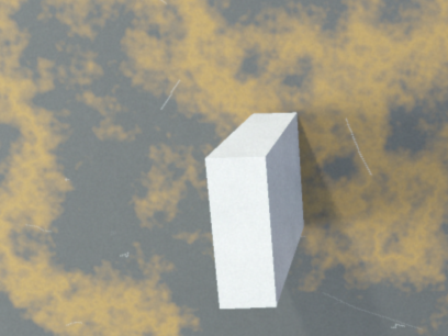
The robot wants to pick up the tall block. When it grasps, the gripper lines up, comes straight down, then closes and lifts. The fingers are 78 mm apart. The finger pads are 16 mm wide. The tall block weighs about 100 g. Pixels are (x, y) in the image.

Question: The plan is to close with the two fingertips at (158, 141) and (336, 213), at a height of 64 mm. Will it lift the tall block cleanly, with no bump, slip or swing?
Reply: Yes
